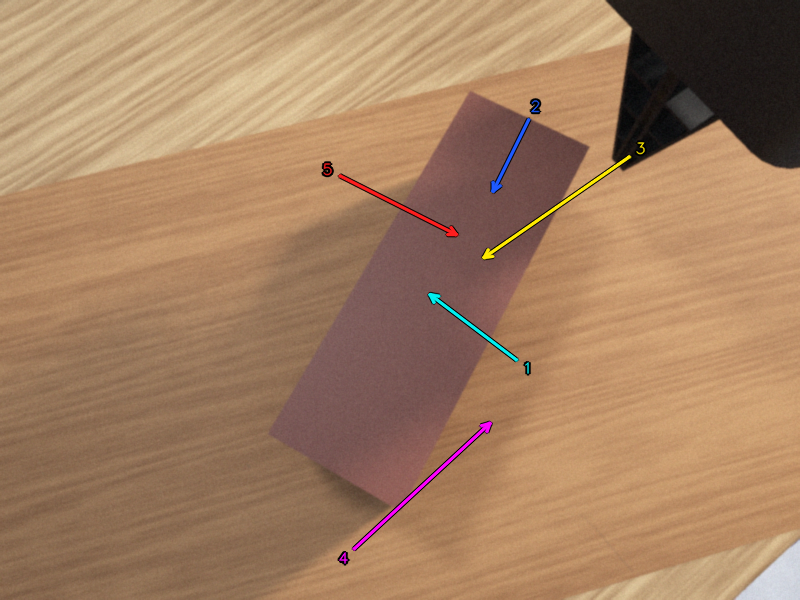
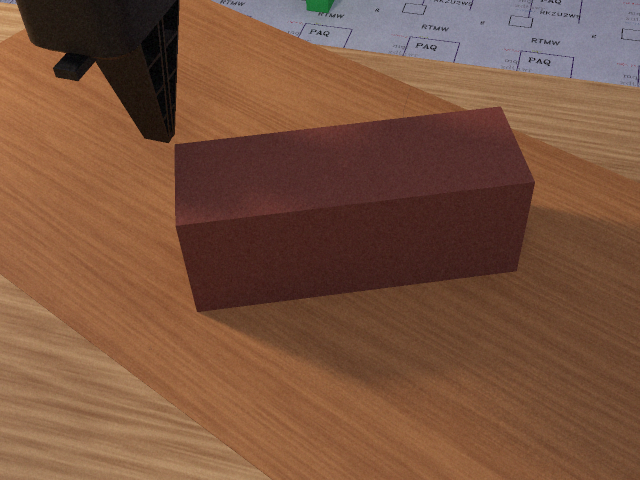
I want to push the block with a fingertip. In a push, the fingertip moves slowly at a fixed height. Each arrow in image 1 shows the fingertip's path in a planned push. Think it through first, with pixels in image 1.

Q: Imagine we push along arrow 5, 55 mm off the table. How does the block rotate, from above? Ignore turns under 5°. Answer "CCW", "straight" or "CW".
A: Center of mass: (434, 301)
Path: (340, 175) to (456, 234)
Looking along the push, its line passes 29 mm left of the center of mass.
Pushing on the left turns it clockwise.
Answer: CW
